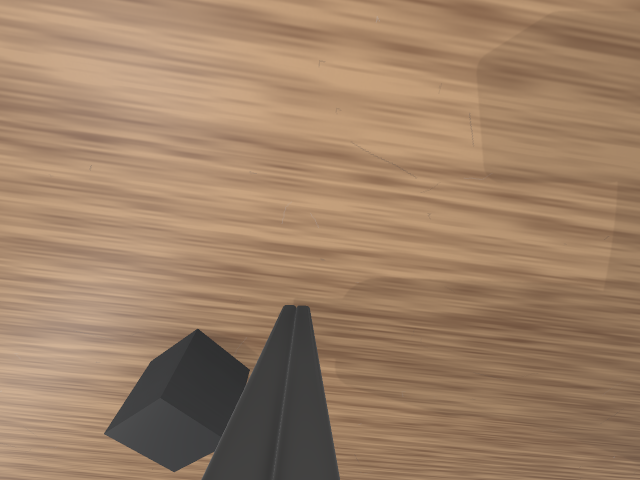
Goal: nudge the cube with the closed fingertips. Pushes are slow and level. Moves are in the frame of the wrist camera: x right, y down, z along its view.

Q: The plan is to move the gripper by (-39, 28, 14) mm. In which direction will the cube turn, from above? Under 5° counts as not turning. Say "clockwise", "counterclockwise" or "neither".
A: neither

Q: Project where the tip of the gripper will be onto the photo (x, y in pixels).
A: (214, 362)

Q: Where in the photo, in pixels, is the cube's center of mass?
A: (186, 397)

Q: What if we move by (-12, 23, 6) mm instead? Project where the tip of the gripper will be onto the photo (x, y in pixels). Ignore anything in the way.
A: (271, 359)
